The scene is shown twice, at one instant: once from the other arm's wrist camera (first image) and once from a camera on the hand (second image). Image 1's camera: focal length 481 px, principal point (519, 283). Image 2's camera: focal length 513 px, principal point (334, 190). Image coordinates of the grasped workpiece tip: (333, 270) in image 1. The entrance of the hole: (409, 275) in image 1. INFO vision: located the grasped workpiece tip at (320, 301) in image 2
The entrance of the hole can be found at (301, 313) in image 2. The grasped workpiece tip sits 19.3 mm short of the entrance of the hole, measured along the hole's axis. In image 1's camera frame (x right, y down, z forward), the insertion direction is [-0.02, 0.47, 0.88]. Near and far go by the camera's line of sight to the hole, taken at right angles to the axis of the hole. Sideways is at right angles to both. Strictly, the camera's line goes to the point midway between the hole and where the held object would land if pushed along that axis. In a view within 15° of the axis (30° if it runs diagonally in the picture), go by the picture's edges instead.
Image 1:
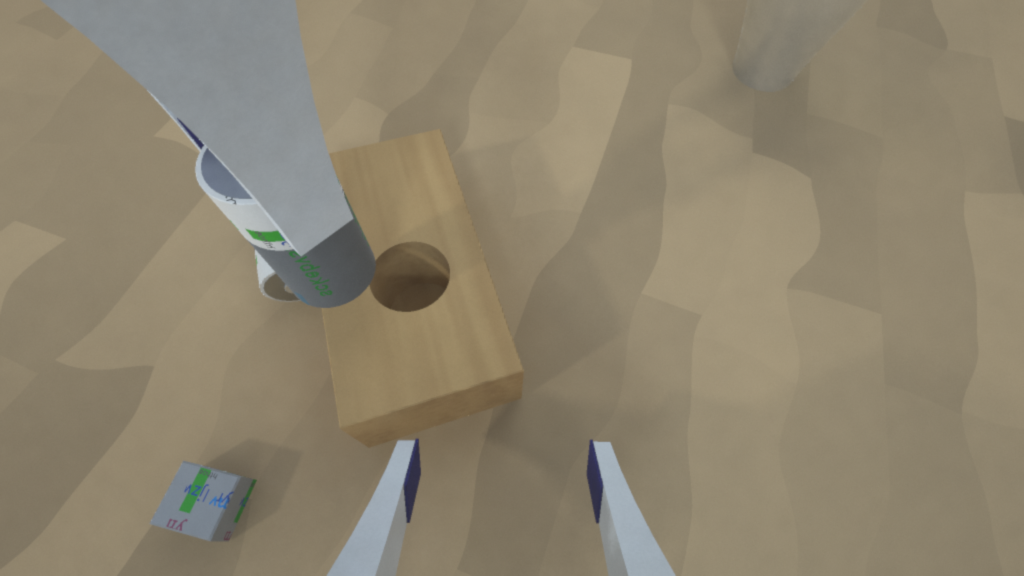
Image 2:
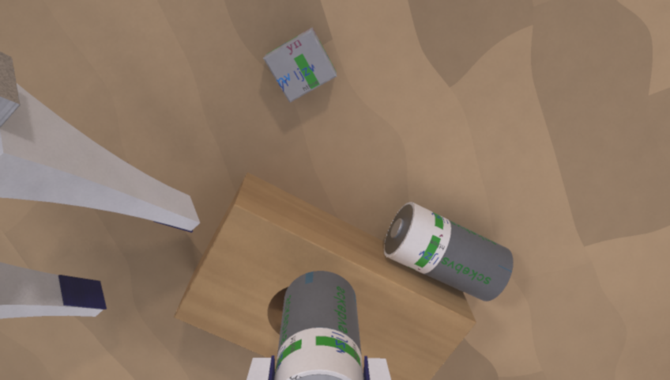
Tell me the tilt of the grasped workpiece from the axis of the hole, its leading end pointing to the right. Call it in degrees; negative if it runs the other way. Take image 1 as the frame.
0
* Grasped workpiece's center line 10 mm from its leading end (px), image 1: (322, 253)
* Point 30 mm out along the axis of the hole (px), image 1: (391, 226)
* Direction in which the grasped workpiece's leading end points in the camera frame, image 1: [-0.02, 0.47, 0.88]
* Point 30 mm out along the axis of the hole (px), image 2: (298, 364)
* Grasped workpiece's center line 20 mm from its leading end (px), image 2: (319, 336)
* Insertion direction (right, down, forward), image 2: [-0.02, -0.38, 0.92]
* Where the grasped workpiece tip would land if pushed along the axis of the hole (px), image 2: (320, 272)
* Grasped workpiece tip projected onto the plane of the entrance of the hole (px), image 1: (351, 298)
